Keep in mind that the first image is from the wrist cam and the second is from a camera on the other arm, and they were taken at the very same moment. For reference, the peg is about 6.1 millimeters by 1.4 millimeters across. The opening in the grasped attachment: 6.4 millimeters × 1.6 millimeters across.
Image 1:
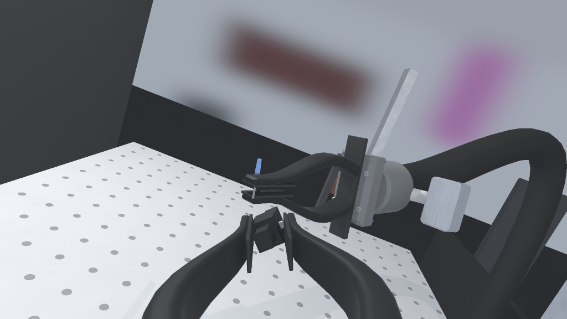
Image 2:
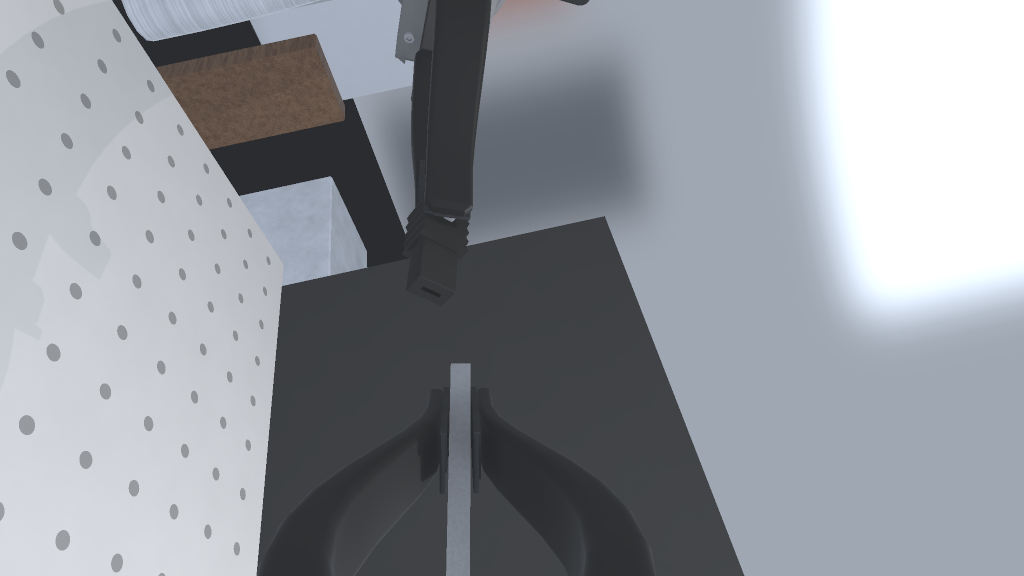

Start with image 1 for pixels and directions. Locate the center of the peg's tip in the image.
[253, 194]
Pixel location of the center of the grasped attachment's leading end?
[275, 218]
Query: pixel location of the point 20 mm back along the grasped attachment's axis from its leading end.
[270, 226]
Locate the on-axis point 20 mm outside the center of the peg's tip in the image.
[252, 201]
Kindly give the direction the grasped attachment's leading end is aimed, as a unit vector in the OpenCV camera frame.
[0.10, -0.07, 0.99]
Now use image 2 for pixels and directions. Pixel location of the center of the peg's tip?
[460, 364]
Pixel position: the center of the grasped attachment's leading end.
[431, 291]
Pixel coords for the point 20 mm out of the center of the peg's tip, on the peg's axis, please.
[461, 308]
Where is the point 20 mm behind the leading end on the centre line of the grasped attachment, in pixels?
[435, 245]
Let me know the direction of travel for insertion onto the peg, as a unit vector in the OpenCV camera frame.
[0.03, 0.84, -0.53]
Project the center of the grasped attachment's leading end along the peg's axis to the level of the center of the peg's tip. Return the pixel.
[429, 340]
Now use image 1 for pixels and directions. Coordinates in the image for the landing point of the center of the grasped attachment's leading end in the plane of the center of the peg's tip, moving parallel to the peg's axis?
[274, 210]
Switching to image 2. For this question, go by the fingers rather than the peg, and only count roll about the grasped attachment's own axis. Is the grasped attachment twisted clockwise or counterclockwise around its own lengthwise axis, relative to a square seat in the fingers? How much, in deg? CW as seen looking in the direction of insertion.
Counterclockwise, 21.1°
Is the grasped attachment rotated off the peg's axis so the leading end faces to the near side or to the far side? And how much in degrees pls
Near side, 9.0°
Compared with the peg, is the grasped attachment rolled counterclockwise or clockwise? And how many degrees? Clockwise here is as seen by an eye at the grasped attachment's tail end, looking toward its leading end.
Counterclockwise, 34.3°
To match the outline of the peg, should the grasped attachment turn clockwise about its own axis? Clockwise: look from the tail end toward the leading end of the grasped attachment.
Yes
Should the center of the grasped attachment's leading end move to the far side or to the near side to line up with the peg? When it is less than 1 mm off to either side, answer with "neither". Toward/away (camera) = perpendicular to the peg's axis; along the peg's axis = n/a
Far side
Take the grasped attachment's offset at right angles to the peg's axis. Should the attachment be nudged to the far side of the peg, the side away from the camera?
Yes
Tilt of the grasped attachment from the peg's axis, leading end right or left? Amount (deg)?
Left, 1.9°
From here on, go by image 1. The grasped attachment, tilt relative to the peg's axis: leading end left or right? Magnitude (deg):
Right, 8.6°
